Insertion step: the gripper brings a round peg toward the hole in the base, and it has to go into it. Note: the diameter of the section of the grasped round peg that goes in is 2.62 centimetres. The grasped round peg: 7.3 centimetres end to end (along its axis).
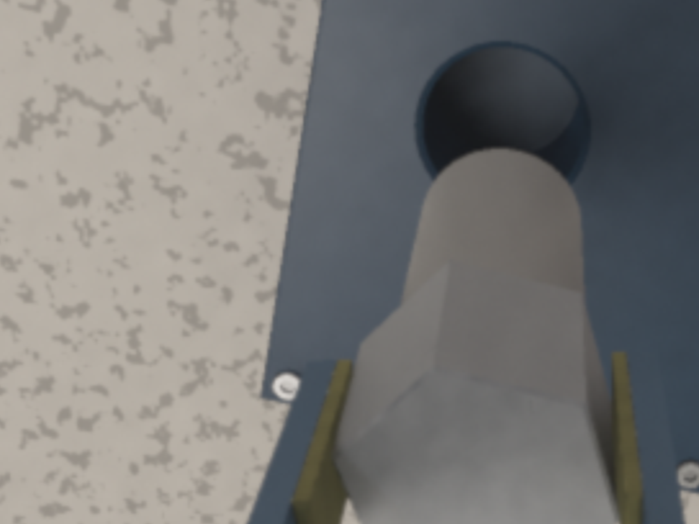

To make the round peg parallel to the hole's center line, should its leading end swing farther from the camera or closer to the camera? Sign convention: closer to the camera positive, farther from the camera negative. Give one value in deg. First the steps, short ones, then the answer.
If it were straight, the round peg would be seen about 21° from end-on
It's seen about 24° from end-on
Its back end leans 24 - 21 = 3° farther from the camera, so its leading end points closer to the camera
Answer: -3
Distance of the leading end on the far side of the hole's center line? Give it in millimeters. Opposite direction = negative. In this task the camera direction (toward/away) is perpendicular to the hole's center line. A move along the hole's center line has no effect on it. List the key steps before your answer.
Leading end at [501, 225], hole at [502, 131]
Gap along the axis ≈ 32.4 mm
Pushed straight in, it lands at [507, 164]
Its miss has a component of 31.8 px farther from the camera
Scale that way ≈ 5.26 px/mm
Offset = 31.8 / 5.26 = 6.0 mm
Answer: 6.0
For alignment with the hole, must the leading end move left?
Yes
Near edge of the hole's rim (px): [511, 49]
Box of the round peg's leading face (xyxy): [421, 149, 580, 296]
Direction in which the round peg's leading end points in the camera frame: [0.00, -0.55, 0.83]
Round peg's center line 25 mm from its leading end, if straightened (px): [495, 286]
